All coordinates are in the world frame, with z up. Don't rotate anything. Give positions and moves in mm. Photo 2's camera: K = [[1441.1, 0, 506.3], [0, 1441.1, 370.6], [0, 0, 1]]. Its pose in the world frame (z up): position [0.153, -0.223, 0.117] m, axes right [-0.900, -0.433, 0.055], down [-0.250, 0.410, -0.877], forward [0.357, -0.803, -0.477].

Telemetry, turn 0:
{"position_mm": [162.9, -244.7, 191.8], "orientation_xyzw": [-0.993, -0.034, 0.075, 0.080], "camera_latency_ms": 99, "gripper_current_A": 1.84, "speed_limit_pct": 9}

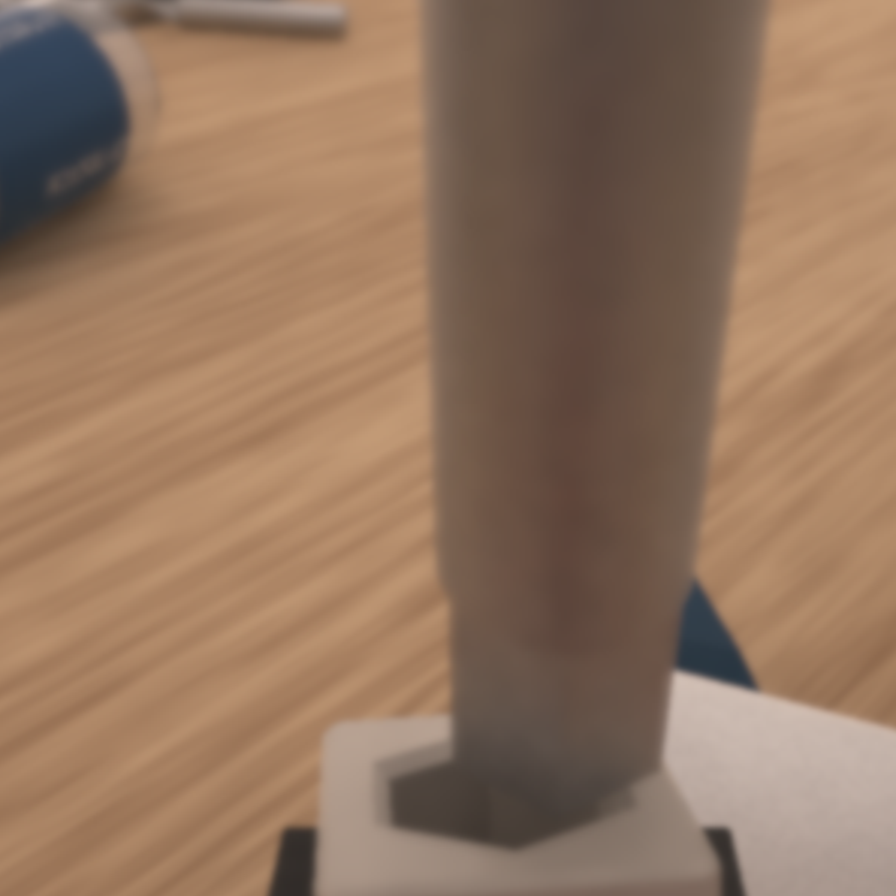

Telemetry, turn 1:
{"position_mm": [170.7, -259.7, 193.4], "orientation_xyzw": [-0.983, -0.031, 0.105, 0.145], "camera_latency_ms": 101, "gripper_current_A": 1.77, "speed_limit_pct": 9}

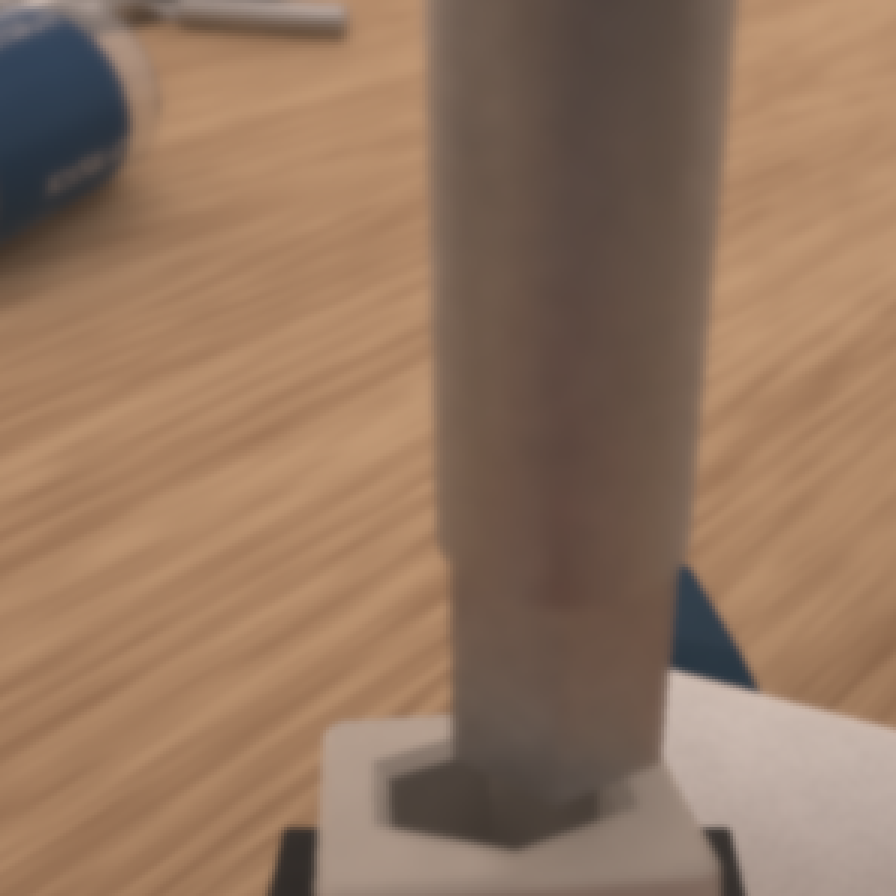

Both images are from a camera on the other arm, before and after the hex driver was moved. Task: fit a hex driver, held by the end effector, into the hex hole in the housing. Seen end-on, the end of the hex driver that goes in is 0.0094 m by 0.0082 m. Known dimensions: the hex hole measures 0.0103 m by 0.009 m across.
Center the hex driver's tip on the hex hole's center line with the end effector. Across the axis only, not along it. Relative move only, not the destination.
[2.0, 1.3, -0.1]
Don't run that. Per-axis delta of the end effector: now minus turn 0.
[7.8, -15.0, 1.6]
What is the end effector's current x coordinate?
170.7 mm
